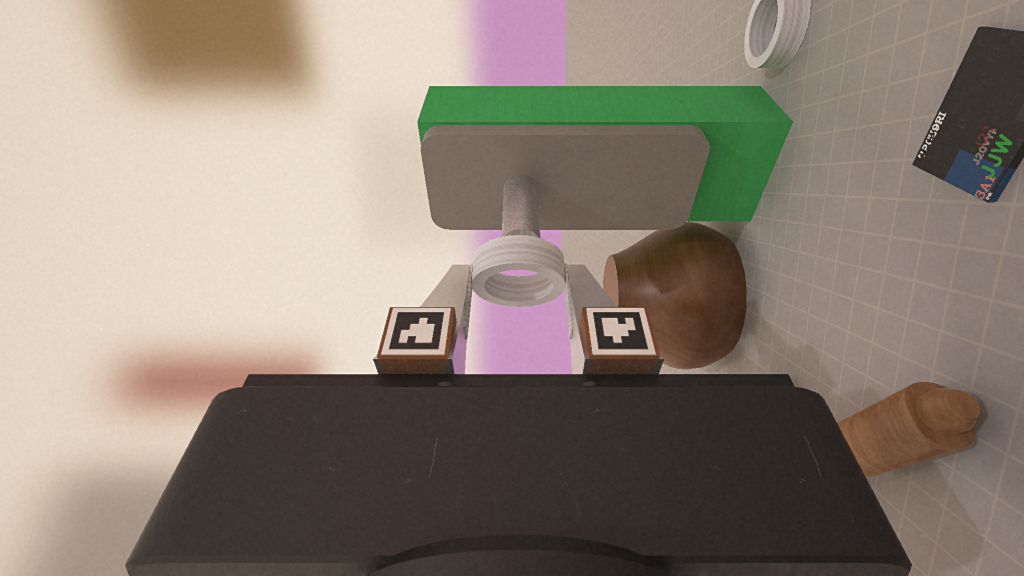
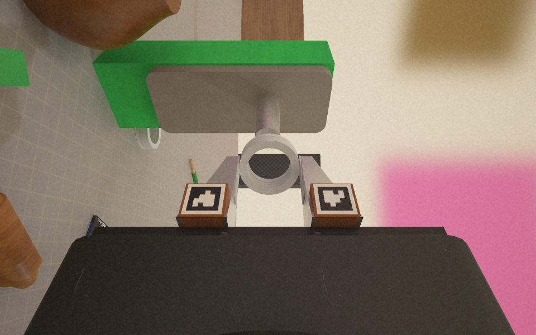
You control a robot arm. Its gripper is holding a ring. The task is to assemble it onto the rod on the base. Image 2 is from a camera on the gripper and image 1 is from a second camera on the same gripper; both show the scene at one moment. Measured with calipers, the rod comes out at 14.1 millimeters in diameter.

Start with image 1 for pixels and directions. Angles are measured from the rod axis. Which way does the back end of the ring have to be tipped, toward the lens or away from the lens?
Toward the lens
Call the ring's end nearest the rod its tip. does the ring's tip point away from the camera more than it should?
no
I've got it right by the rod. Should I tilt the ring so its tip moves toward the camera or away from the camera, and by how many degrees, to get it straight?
Tip away from the camera, 18°
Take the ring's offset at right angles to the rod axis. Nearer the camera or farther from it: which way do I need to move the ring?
Farther from it.
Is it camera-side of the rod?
Yes.
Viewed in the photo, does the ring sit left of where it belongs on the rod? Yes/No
Yes
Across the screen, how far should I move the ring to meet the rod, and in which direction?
0.9 mm to the right
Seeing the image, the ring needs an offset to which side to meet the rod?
The right
